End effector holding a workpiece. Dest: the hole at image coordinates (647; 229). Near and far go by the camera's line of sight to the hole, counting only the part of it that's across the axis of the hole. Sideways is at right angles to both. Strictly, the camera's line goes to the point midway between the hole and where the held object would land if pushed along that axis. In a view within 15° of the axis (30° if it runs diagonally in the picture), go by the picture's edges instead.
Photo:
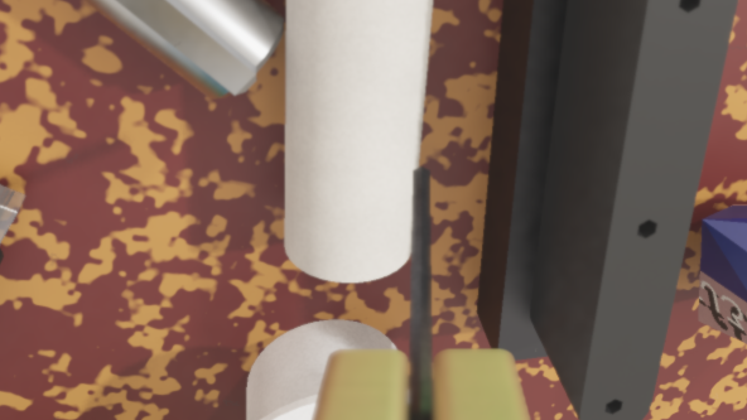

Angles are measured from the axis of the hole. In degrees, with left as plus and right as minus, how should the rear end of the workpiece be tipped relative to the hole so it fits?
-14.5°

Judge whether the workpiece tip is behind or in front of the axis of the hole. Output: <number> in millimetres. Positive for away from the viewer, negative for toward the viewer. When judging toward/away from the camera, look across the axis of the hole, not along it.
-33.8

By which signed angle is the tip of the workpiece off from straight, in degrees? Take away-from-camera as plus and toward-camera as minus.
-1.9°

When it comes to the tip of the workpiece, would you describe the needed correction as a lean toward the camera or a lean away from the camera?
Away

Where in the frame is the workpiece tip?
x=421, y=173

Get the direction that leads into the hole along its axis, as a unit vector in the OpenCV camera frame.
[-0.21, -0.40, 0.89]

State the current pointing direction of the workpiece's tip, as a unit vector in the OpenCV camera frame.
[0.00, -0.55, 0.84]

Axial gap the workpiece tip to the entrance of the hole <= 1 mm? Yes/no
yes

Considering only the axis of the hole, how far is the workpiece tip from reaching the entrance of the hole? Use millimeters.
0.5 mm

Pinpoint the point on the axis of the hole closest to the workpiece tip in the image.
x=648, y=230

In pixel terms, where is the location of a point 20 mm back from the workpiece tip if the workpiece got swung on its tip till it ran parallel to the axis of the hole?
x=452, y=251

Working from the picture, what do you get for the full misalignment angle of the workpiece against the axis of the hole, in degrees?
14.6
